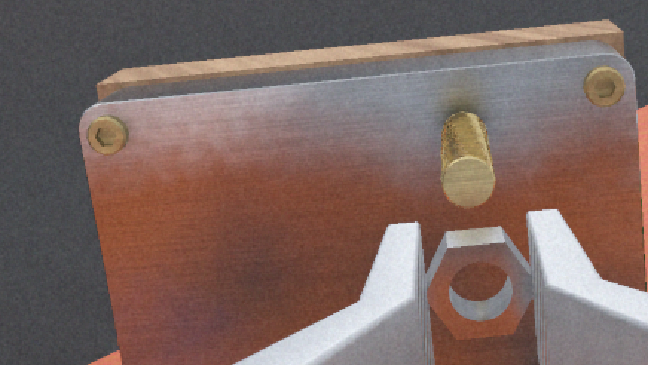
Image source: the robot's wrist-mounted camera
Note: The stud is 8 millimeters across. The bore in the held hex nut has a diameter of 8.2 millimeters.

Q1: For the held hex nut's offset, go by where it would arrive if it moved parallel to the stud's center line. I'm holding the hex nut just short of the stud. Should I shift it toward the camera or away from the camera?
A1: I should shift it toward the camera.
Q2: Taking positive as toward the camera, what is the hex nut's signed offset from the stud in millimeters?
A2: -9.6 mm
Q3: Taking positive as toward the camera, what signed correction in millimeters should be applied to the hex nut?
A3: +9.6 mm
